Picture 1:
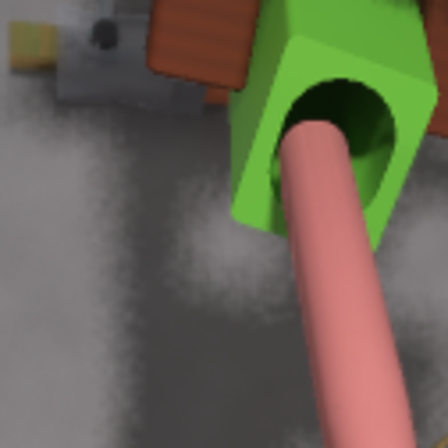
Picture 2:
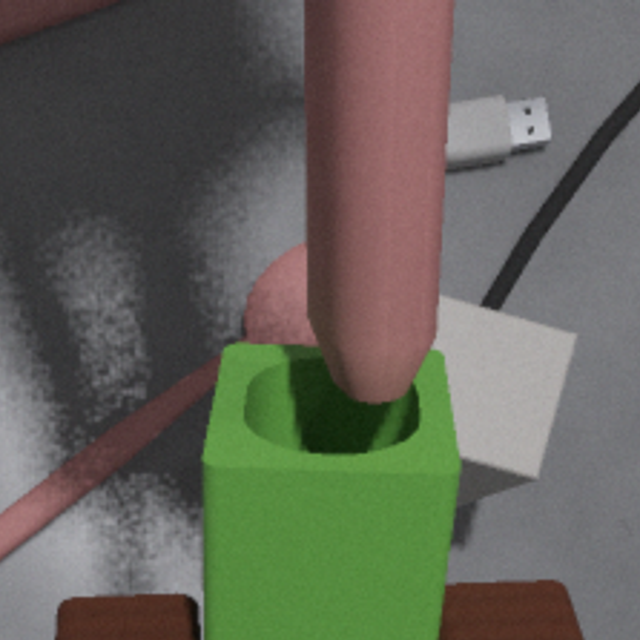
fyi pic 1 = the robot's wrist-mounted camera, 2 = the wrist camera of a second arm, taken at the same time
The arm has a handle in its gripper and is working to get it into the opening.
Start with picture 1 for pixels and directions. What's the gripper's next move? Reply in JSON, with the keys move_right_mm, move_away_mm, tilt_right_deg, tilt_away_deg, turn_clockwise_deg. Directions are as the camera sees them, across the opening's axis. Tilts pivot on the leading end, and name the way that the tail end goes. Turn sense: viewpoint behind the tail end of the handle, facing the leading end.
{"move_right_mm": 2.1, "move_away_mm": 1.0, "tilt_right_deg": -3, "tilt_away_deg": -1, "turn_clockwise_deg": 22}
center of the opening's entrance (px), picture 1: (332, 155)
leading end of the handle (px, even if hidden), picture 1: (310, 154)
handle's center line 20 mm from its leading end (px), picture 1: (331, 256)
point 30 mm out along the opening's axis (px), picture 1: (349, 308)
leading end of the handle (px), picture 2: (369, 383)
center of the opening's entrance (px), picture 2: (331, 402)
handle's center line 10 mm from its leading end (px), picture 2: (372, 226)
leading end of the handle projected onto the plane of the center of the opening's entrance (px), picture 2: (367, 403)
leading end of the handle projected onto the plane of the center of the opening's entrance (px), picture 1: (309, 148)
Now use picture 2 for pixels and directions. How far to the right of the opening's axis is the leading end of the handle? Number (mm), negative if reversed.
+2
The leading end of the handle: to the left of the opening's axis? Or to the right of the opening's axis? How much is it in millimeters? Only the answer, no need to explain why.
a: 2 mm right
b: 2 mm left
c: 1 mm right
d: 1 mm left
a
